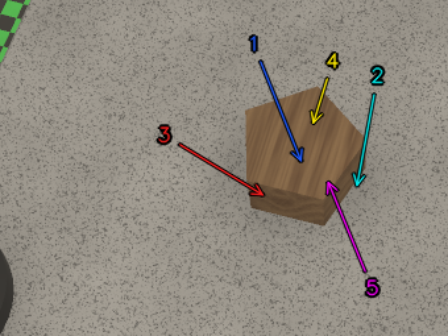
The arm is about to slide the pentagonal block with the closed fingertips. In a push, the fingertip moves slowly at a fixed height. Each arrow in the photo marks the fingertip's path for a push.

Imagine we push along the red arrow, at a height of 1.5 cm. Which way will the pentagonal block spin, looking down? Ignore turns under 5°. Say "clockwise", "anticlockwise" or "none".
anticlockwise
